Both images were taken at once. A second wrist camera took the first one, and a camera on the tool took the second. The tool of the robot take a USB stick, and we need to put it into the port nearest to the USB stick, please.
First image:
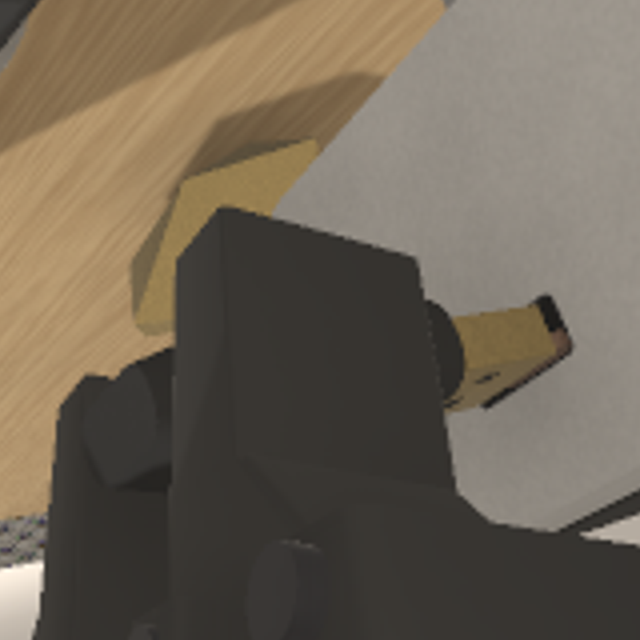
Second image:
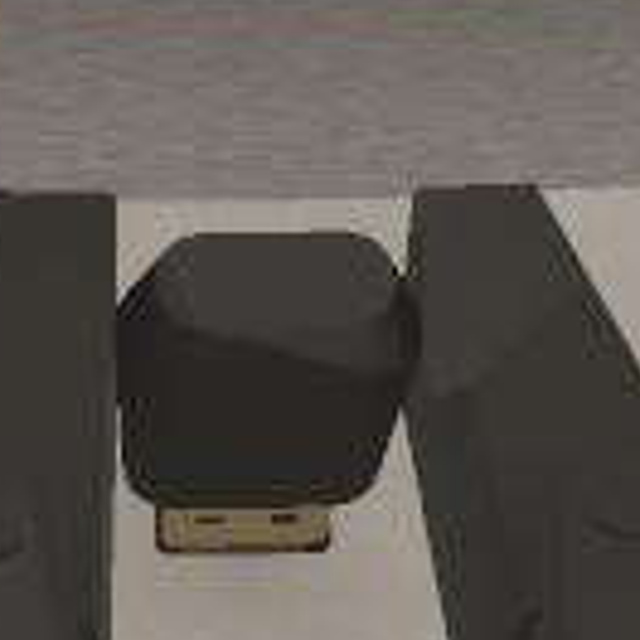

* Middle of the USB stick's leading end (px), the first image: [506, 357]
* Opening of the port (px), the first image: [515, 353]
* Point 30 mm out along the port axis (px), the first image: [222, 406]
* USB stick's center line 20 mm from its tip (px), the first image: [320, 392]
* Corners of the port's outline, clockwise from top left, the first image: [463, 357], [548, 294], [572, 348], [484, 408]
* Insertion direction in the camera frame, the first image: [0.86, -0.13, 0.50]
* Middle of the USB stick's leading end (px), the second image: [242, 517]
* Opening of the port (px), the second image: [243, 520]
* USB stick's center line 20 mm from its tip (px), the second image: [257, 411]
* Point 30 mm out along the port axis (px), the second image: [269, 346]
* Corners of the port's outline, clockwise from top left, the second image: [159, 490], [324, 487], [328, 548], [159, 551]
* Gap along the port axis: 1.2 mm
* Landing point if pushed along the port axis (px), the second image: [241, 522]
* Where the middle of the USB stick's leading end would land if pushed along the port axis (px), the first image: [515, 356]
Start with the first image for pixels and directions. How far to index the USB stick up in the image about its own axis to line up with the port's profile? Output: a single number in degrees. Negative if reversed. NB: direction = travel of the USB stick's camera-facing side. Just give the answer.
0
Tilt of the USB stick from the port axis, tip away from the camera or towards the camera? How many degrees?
0°
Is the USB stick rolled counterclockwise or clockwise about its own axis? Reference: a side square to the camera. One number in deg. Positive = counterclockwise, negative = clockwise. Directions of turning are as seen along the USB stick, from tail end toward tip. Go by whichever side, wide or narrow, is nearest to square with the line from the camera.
18
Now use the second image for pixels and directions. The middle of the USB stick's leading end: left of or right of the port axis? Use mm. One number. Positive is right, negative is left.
-0.1
